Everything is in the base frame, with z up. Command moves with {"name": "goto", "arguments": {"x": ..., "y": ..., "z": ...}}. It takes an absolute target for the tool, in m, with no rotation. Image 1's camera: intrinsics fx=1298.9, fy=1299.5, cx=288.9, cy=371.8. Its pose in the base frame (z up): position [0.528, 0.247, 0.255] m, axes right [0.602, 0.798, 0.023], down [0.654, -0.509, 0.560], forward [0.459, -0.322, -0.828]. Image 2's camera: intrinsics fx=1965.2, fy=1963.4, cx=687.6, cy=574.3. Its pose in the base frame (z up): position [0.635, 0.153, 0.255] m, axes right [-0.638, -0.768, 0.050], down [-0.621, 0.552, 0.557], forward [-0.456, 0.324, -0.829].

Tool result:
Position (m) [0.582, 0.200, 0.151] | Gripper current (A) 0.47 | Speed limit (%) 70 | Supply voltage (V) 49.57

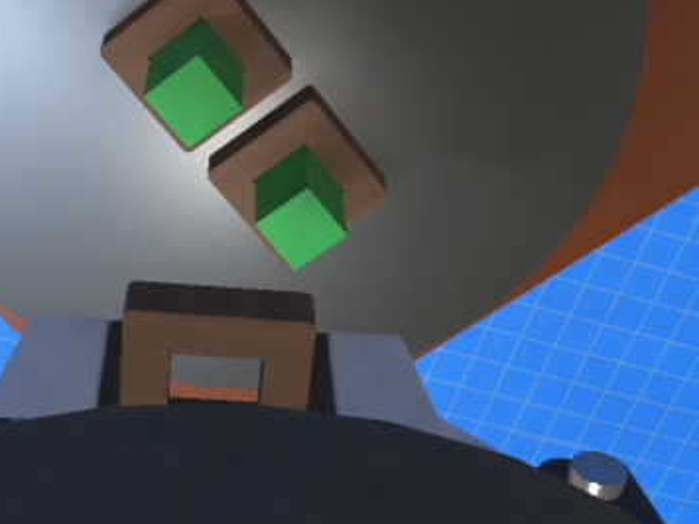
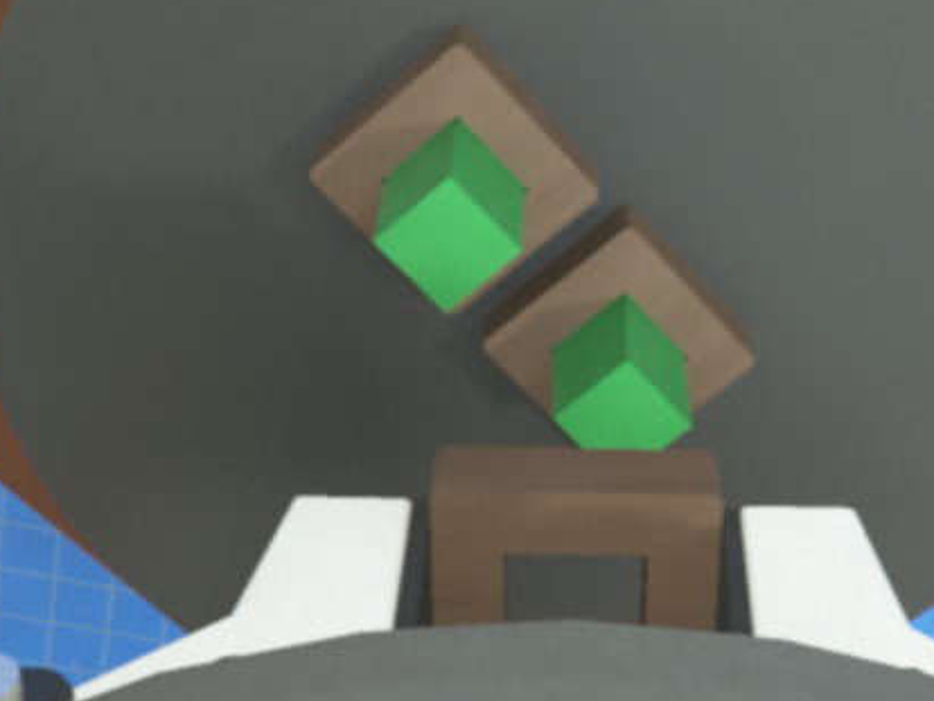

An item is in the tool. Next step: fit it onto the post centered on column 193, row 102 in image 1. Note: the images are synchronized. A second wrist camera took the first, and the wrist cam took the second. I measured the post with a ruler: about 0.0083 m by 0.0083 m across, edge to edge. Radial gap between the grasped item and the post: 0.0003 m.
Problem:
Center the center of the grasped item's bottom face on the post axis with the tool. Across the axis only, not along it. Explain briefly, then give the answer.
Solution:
Now at [0.582, 0.200, 0.151]
Move by [-0.011, 0.004, 0.000]
x: 0.582 - 0.011 = 0.571
y: 0.200 + 0.004 = 0.204
z: 0.151 + 0.000 = 0.151
Final answer: {"name": "goto", "arguments": {"x": 0.571, "y": 0.204, "z": 0.151}}

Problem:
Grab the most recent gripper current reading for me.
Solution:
0.47 A
